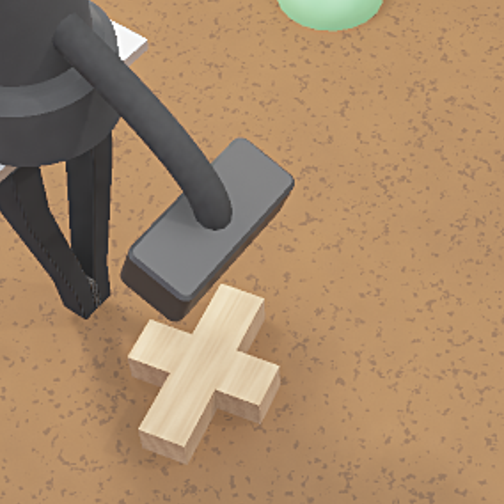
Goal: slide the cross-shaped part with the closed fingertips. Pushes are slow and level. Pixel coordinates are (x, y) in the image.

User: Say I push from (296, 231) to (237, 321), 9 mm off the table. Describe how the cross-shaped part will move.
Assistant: It slides along with almost no turn.
